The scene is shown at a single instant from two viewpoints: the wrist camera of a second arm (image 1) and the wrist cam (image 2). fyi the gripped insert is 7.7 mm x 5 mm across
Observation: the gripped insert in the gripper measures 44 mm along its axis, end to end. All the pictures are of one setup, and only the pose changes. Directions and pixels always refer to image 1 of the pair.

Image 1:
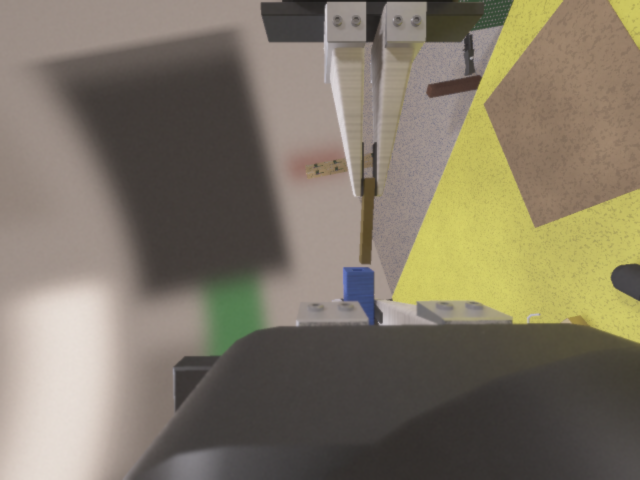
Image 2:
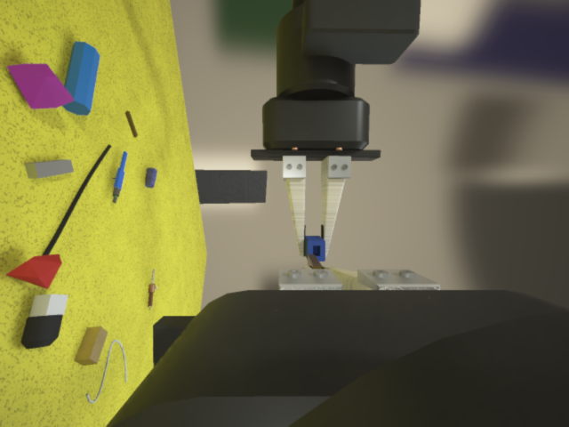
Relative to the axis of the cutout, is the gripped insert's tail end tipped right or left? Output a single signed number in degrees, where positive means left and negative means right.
-3

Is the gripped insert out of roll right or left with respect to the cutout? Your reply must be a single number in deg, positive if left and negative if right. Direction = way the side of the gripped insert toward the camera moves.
0

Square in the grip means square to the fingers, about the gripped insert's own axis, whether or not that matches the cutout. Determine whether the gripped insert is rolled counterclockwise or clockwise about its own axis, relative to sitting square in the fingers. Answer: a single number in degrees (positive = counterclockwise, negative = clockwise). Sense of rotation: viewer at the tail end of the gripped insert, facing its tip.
0

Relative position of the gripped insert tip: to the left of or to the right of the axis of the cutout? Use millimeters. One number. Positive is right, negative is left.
3.5

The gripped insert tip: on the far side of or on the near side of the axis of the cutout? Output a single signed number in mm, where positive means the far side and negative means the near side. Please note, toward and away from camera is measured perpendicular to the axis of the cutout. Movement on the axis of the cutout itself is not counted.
6.5
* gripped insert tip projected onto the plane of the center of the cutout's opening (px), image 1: [364, 267]

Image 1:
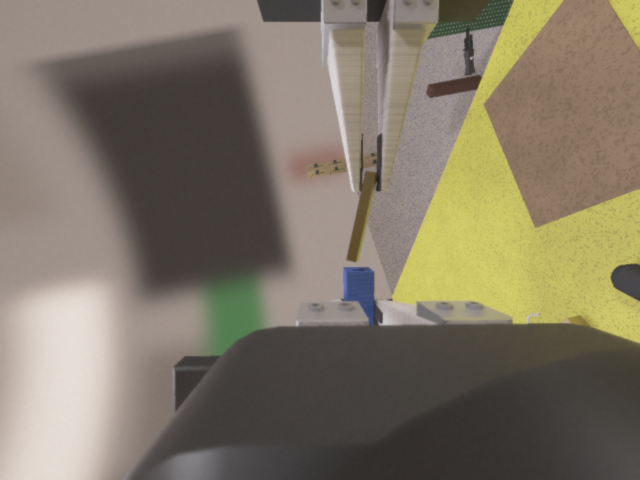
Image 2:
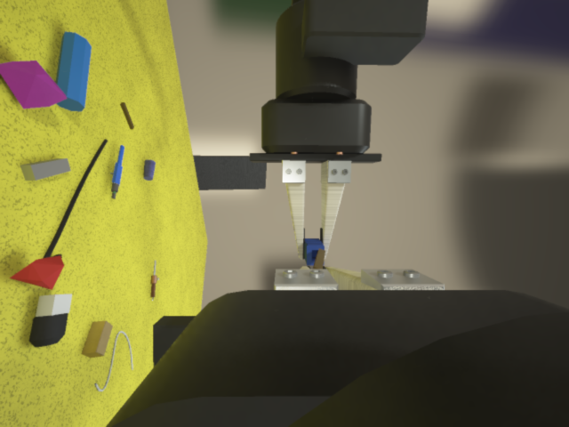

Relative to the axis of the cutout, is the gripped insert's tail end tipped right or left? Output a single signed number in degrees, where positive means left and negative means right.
-12

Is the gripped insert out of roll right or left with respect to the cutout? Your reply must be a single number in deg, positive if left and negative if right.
18

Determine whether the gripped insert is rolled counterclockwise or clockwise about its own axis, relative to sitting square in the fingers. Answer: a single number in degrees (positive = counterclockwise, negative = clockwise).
-18

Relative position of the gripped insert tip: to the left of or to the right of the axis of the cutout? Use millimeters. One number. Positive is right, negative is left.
-2.8

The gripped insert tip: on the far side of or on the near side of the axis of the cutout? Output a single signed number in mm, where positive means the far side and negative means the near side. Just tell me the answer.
-3.0
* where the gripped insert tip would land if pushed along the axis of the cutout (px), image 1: [352, 270]
